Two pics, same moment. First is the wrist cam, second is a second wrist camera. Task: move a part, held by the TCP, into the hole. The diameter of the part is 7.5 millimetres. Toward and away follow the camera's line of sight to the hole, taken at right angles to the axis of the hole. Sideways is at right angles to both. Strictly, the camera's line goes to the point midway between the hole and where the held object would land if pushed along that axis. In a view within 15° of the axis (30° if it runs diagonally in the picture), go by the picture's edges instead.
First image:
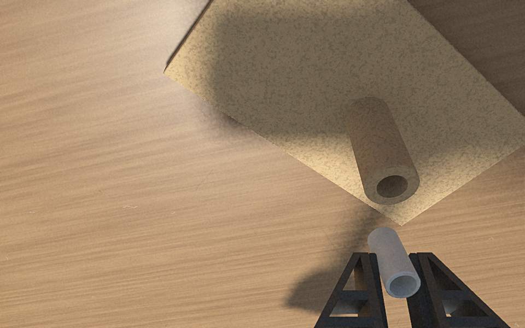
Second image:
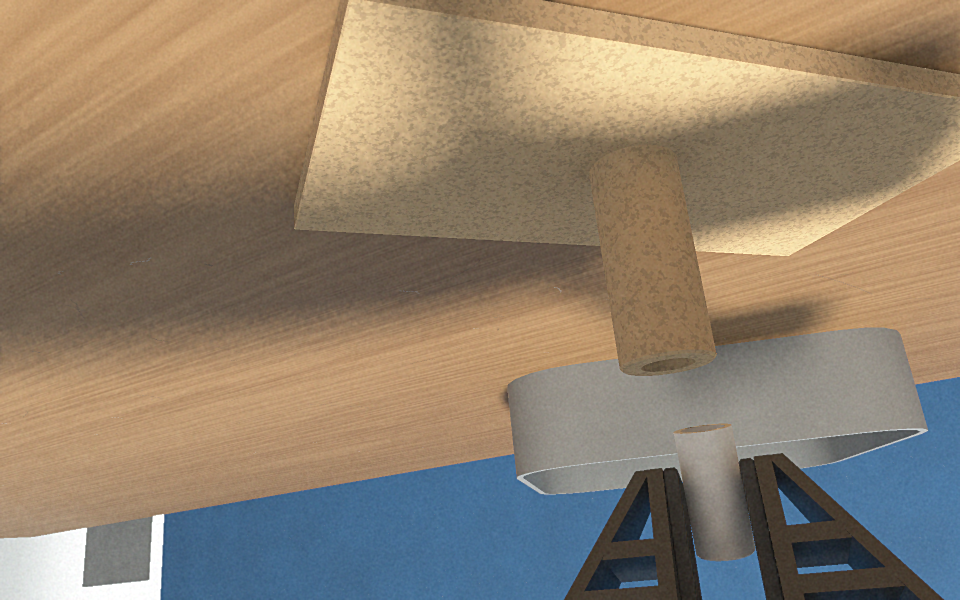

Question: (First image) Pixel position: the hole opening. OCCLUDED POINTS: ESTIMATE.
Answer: [392, 186]
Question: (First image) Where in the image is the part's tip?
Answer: [382, 239]
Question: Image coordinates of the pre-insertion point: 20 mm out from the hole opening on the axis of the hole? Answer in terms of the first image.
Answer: [414, 249]
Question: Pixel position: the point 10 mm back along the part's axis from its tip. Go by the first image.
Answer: [394, 266]
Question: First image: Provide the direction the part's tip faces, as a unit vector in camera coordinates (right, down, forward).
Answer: [-0.01, -0.44, 0.90]
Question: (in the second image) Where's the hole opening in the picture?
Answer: [668, 365]
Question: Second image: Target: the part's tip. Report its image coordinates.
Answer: [702, 428]
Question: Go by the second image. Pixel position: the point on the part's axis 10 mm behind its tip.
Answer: [716, 504]
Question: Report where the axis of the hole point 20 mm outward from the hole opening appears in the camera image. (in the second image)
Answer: [692, 504]
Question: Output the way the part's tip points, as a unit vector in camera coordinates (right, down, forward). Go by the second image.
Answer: [-0.16, -0.98, 0.10]
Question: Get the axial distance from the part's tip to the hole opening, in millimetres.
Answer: 11
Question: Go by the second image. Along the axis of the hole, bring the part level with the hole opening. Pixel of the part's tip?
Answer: [687, 350]
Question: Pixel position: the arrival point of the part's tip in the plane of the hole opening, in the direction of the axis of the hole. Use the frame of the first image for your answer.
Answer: [373, 207]
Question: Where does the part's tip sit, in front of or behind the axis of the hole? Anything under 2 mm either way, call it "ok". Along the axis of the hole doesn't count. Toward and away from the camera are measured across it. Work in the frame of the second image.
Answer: In front
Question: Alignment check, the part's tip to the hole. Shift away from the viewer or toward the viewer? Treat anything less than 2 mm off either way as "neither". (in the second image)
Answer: Away
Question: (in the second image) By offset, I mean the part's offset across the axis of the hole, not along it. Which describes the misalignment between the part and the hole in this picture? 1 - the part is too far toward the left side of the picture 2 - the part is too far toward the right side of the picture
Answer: 2
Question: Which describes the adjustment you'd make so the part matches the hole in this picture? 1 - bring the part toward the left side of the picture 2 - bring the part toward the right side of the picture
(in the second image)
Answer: 1
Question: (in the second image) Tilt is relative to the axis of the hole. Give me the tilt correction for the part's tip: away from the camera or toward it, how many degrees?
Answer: Away from the camera, 14°
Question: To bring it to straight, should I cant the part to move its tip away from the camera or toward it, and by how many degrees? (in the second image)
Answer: Tip away from the camera, 14°
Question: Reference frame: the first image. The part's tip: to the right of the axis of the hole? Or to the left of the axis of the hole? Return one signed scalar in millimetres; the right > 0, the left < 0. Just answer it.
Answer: -6
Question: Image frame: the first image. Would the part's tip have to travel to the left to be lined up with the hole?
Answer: No
